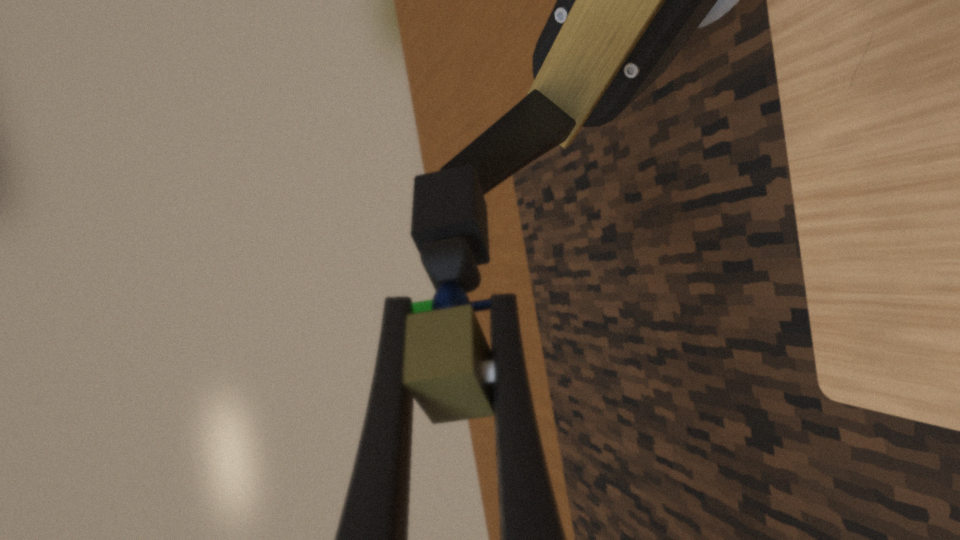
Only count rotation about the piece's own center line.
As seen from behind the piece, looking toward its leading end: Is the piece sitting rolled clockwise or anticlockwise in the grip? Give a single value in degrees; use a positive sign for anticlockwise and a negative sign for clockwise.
+13
